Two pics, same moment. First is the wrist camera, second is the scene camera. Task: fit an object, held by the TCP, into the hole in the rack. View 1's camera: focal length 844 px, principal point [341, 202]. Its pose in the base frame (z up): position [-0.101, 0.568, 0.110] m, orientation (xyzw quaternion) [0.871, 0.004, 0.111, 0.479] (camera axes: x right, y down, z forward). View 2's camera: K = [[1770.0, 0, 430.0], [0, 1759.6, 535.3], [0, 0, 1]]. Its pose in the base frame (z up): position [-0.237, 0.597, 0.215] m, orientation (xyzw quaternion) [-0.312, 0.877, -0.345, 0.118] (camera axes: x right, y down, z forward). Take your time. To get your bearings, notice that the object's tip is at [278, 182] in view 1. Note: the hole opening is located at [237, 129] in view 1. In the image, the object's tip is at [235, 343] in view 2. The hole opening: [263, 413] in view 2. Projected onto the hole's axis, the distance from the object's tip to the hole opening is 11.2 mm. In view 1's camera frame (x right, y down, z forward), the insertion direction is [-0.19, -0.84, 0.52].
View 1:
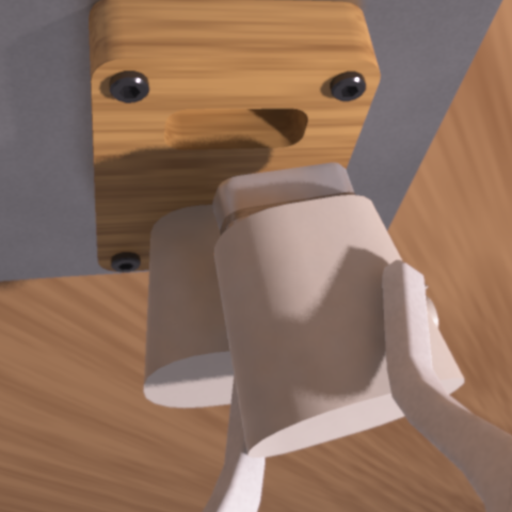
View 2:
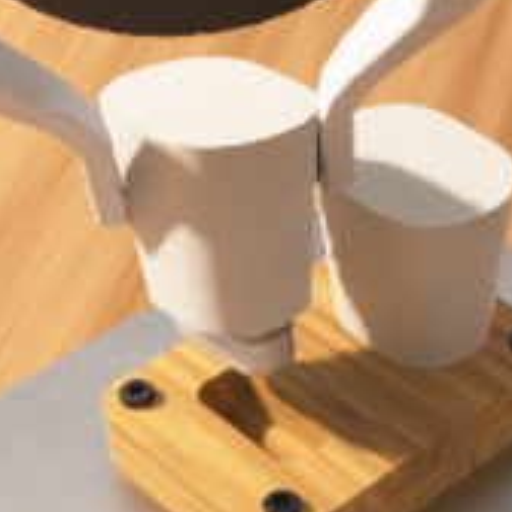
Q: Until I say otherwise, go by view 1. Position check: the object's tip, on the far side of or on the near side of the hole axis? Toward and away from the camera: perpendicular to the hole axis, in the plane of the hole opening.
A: far side
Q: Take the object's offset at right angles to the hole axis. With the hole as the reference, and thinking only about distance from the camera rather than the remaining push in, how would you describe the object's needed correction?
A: Closer to the camera
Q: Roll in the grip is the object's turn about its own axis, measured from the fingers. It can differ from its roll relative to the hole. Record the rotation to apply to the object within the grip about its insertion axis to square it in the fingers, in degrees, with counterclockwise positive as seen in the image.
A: -30°
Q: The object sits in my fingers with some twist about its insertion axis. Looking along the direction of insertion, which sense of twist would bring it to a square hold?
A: Clockwise
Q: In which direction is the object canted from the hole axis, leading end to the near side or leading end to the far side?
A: near side
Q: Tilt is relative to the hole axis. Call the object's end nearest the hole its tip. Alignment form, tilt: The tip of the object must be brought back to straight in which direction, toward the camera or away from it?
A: The tip must be brought back 8° away from the camera.
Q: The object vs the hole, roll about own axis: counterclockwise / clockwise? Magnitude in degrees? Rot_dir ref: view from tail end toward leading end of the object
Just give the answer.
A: clockwise, 4°
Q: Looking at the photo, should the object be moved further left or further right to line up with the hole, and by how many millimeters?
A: Further left, 5.3 mm
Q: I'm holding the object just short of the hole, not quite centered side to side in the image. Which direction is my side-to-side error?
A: Rightward.
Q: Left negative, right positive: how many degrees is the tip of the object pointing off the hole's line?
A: -8°
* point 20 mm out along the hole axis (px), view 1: [253, 230]
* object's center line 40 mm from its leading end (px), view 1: [357, 417]
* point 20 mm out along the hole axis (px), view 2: [254, 316]
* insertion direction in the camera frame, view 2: [-0.01, 0.68, 0.73]
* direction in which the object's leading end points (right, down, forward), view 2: [0.03, 0.80, 0.59]
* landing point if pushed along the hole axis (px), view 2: [240, 396]
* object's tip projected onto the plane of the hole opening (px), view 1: [268, 129]
